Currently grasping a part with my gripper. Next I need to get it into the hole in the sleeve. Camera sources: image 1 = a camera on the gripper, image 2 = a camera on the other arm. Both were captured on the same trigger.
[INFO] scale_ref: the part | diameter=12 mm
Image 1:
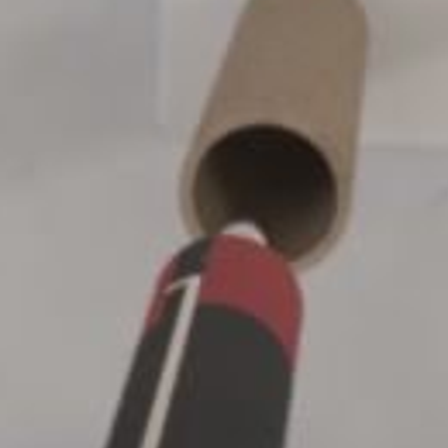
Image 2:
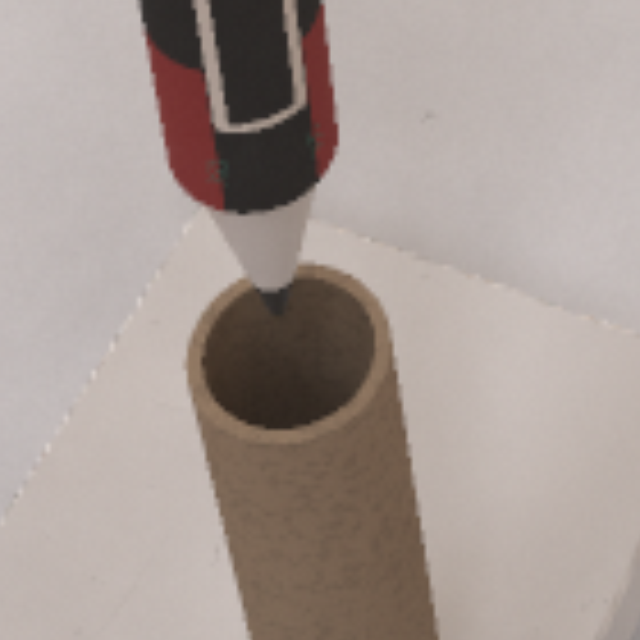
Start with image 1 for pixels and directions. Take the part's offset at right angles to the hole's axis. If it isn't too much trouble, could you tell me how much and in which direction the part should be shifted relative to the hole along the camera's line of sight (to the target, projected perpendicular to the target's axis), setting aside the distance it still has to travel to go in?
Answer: 0.8 mm toward the camera

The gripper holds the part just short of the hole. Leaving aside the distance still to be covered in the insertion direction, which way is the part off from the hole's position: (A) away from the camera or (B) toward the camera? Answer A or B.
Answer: A

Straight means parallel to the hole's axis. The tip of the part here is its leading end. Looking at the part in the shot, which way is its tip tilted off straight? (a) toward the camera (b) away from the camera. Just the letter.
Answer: a

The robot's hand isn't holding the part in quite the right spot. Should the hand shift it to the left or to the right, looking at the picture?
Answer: It should shift it to the right.

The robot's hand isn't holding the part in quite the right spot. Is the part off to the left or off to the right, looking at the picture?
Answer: It's off to the left.

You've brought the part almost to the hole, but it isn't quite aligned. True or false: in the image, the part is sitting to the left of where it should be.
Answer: True
